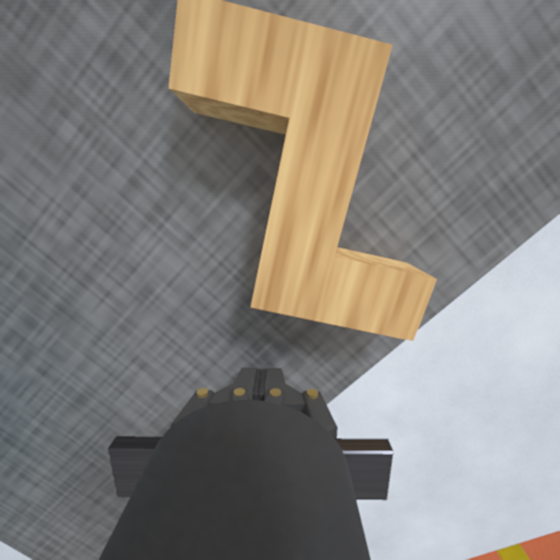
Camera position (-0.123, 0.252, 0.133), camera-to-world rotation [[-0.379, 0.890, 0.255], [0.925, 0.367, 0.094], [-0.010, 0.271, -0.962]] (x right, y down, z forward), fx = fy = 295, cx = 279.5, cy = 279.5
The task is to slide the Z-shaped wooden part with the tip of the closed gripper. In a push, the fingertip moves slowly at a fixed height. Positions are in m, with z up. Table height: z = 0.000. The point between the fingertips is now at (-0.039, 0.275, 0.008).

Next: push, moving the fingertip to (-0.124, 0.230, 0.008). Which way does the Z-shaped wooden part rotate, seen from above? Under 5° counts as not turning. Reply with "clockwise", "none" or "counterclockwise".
clockwise

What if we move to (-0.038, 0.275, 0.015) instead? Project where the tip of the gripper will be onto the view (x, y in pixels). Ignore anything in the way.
(260, 392)
